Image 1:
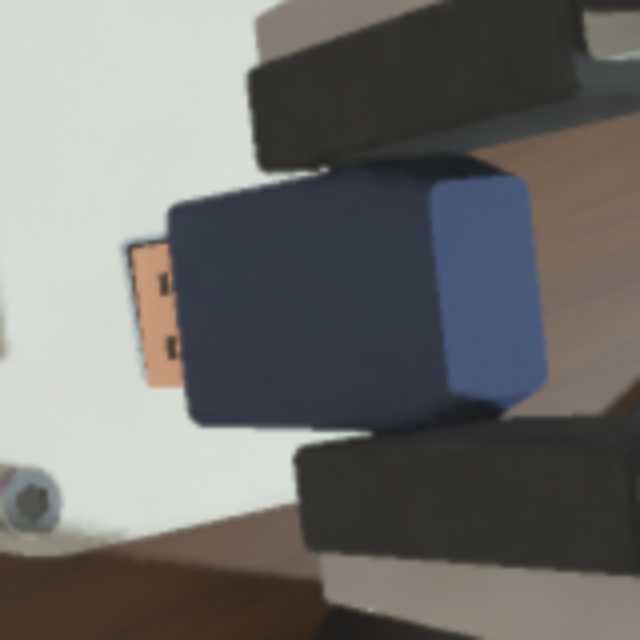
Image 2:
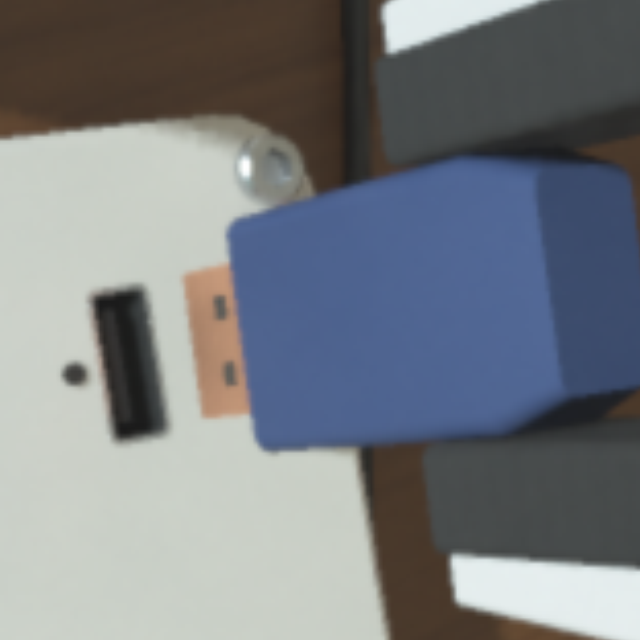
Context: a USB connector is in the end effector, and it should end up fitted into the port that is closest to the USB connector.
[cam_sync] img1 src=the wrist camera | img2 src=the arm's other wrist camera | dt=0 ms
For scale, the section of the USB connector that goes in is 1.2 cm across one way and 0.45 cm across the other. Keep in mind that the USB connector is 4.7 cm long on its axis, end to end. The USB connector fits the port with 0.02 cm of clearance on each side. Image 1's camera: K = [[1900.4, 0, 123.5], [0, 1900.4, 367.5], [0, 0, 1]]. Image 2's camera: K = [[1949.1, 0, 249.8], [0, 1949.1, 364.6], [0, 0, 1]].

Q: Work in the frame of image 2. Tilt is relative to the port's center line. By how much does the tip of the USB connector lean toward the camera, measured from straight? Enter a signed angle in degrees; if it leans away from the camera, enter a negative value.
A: 2°

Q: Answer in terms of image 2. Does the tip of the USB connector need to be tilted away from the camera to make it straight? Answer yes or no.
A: yes

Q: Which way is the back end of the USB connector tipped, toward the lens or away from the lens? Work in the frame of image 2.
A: Away from the lens

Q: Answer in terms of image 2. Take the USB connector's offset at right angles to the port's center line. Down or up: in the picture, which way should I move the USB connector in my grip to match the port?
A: down

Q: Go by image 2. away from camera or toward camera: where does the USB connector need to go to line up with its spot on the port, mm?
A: toward camera, 4.1 mm
